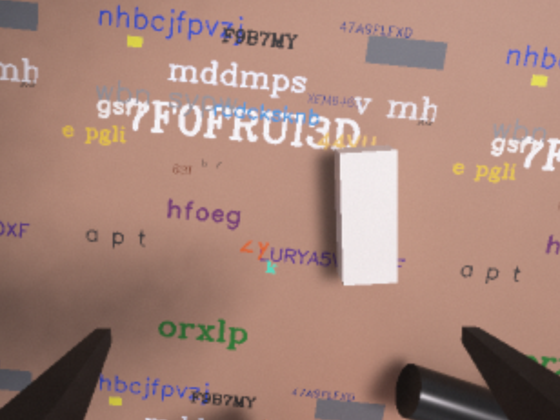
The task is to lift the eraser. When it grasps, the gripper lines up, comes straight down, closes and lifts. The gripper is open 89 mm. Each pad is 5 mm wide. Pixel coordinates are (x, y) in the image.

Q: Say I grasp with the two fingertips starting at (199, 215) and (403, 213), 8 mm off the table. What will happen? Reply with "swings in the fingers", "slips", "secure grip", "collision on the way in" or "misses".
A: secure grip
